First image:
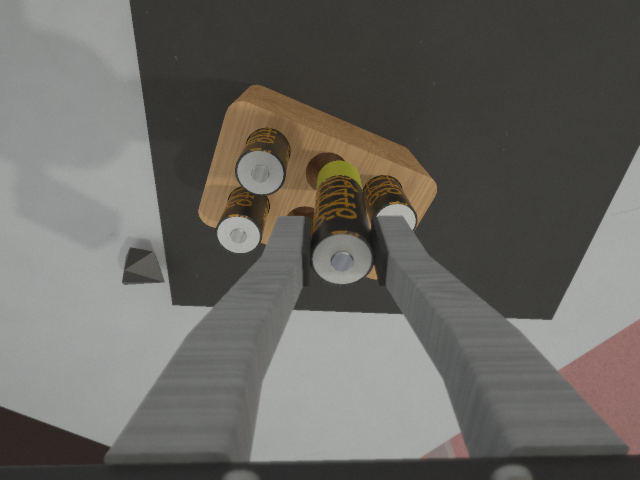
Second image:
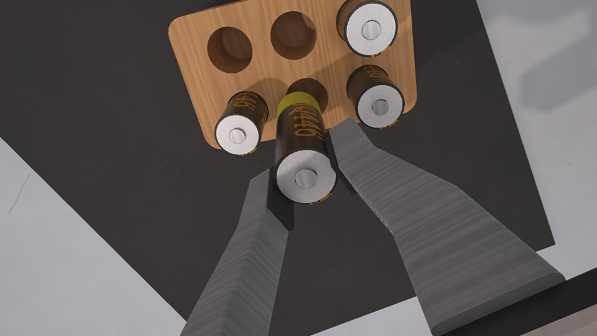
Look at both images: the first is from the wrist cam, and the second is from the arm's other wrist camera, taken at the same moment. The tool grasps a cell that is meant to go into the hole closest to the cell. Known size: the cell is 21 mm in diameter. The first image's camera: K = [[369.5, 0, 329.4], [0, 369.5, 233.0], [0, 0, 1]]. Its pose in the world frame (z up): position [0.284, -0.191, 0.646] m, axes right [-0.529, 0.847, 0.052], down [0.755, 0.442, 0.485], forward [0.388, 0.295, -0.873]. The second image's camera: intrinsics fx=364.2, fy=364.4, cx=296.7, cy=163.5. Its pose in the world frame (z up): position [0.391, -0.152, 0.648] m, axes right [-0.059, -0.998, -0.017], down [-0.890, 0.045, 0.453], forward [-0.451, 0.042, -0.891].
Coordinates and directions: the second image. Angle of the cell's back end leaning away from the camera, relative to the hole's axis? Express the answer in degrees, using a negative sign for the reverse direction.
-2
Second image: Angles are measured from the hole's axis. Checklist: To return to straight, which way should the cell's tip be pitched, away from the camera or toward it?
The tip should be pitched 2° toward the camera.
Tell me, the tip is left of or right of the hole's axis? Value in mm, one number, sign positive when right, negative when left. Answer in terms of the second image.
-4
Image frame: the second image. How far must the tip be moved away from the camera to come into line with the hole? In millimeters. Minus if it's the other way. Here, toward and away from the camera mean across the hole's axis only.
-3
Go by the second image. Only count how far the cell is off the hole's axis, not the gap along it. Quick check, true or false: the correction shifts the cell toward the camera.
True
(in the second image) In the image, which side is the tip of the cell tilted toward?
Left
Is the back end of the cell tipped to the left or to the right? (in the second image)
right
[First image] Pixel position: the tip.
(338, 181)
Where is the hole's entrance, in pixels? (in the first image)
(327, 173)
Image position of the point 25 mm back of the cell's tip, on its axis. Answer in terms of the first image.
(339, 202)
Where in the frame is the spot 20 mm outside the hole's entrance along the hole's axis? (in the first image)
(329, 188)
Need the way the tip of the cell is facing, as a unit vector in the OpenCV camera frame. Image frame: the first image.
[0.01, -0.48, 0.87]
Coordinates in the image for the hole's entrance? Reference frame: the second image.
(306, 99)
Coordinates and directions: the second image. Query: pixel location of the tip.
(298, 112)
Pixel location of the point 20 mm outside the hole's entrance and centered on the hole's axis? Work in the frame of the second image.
(307, 112)
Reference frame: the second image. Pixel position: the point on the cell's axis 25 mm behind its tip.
(300, 129)
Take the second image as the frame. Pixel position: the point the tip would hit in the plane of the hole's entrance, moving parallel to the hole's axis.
(299, 105)
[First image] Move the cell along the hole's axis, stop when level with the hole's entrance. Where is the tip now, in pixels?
(337, 172)
